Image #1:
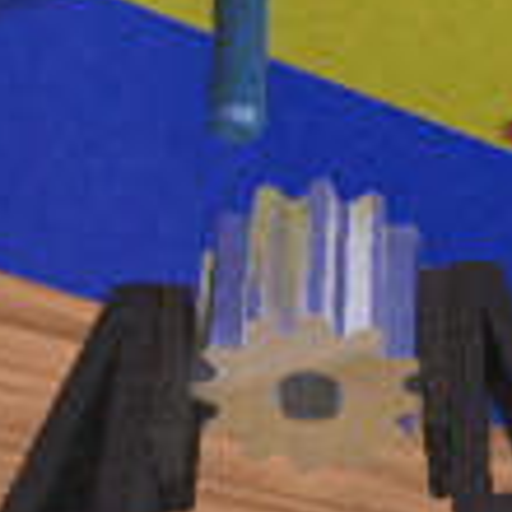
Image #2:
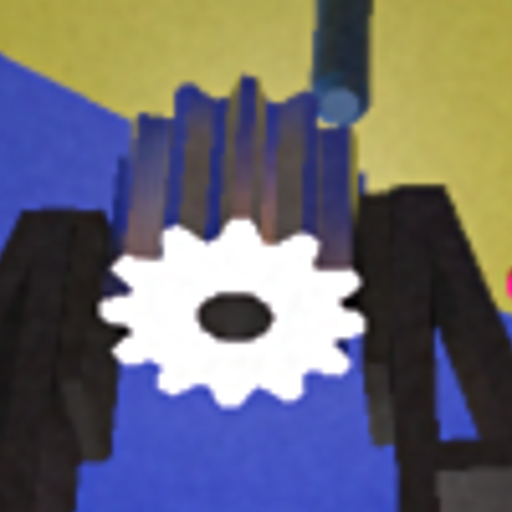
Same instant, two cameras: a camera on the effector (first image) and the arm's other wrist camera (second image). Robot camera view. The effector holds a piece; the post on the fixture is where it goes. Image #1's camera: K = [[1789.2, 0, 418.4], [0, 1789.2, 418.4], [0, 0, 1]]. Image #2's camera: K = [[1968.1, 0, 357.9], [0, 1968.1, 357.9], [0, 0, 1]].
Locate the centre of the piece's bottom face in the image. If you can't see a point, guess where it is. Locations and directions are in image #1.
[315, 264]
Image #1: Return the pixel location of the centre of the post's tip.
[234, 132]
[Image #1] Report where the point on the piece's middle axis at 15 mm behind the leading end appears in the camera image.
[309, 389]
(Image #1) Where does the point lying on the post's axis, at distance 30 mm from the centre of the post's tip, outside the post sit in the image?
[222, 414]
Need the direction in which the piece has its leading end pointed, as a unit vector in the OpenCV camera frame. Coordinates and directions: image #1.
[0.00, -0.74, 0.67]
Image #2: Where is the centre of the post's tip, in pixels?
[340, 105]
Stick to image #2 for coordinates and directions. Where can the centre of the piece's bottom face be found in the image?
[242, 171]
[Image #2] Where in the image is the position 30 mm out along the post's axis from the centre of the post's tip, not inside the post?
[331, 311]
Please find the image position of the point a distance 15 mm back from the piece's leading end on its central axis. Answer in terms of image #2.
[235, 308]
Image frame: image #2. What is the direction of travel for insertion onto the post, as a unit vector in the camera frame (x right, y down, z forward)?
[0.01, -0.60, 0.80]
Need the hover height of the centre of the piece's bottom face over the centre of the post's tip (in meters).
0.0136 m
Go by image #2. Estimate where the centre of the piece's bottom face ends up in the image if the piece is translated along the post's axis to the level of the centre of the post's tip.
[252, 86]
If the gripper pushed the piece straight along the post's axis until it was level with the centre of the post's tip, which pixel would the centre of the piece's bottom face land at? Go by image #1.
[317, 144]
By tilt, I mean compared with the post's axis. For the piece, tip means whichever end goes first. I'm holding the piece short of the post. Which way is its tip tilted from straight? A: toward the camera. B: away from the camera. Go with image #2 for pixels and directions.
A
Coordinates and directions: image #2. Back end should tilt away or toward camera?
toward
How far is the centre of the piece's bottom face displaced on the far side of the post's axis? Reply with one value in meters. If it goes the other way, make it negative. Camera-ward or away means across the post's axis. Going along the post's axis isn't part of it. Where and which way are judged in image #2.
-0.0012
